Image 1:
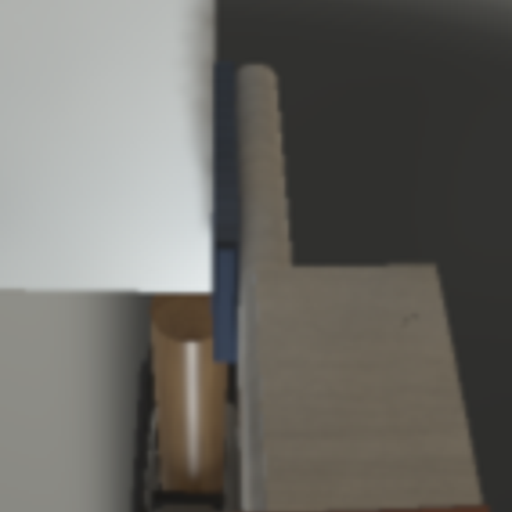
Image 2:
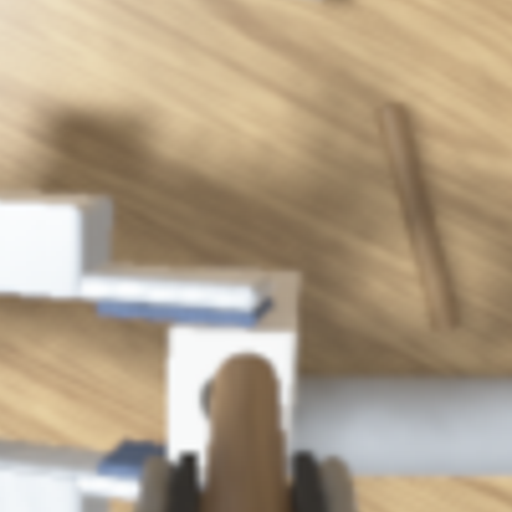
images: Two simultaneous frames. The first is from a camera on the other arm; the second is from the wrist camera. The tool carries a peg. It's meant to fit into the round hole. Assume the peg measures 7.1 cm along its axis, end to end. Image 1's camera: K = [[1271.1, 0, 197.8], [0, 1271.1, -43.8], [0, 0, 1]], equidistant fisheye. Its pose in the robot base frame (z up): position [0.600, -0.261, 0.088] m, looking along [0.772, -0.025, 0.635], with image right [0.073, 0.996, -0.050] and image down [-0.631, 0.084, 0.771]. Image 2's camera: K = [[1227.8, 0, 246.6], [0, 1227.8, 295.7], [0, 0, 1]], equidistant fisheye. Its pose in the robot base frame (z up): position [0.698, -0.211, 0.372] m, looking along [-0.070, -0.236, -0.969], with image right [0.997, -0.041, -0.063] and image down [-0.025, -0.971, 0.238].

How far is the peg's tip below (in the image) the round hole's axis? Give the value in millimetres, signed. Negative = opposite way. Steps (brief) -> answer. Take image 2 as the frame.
Tip at (246, 383), round hole at (230, 401)
Gap along the axis ≈ 21.7 mm
Pushed straight in, it lands at (254, 347)
Its miss has a component of 54.4 px up in the image
Scale that way ≈ 6.25 px/mm
Offset = 54.4 / 6.25 = 8.7 mm
=> -8.7
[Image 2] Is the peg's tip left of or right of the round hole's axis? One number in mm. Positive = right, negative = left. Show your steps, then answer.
Tip at (246, 383), round hole at (230, 401)
Gap along the axis ≈ 21.7 mm
Pushed straight in, it lands at (254, 347)
Its miss has a component of 23.7 px right
Scale that way ≈ 6.46 px/mm
Offset = 23.7 / 6.46 = 3.7 mm
=> 3.7
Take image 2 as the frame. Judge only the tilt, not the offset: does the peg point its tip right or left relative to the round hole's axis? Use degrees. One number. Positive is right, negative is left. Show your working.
Tip at (246, 383)
30 mm back along its center line: (246, 452)
If it were straight, that would be at (232, 452)
The difference has a component of 14.2 px right
At about 8.84 px/mm, that's 14.2 / 8.84 = 1.6 mm
Its tail end leans asin(1.6 / 30) = 3° that way, so its tip points left
=> -3
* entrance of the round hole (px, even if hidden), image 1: (103, 218)
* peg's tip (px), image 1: (189, 309)
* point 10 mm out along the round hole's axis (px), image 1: (108, 274)
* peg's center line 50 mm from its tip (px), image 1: (191, 477)
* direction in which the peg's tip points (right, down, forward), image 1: [0.00, -0.73, -0.68]
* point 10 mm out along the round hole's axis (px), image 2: (226, 419)
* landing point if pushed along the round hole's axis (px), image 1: (188, 193)
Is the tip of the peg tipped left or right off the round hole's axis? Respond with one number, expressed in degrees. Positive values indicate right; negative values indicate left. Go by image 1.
0
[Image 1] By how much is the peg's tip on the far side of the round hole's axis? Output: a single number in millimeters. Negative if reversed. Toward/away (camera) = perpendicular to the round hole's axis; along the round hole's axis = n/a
2.8
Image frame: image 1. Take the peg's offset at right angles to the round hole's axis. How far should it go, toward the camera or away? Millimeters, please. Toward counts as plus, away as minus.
+2.8 mm
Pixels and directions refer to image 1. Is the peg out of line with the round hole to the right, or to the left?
right
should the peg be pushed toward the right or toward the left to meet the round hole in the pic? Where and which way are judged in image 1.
toward the left
